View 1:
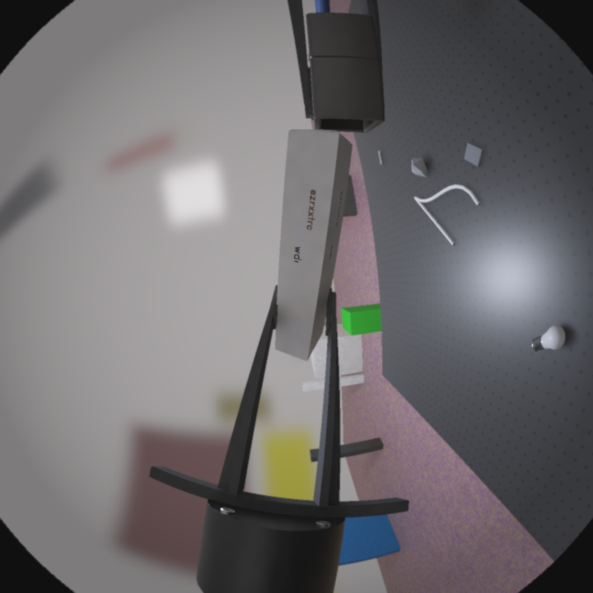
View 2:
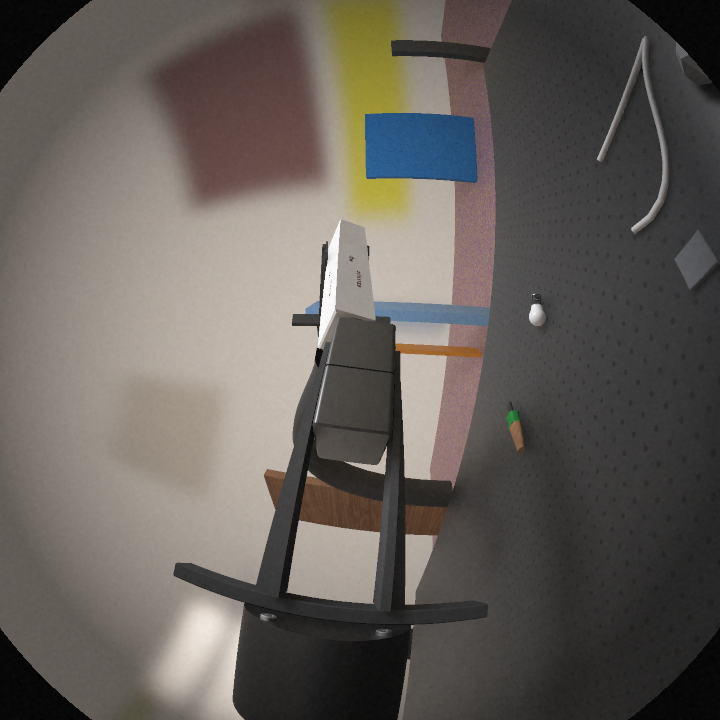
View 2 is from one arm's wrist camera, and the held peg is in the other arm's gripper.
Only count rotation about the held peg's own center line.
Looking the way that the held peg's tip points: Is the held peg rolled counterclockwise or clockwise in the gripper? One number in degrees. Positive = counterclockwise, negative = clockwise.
18
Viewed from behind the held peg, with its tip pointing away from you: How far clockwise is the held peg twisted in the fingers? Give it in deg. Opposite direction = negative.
-18
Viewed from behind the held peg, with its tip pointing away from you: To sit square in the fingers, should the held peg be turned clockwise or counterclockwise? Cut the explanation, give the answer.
clockwise
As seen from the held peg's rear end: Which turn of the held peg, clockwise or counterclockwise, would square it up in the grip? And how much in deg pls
clockwise, 18 degrees
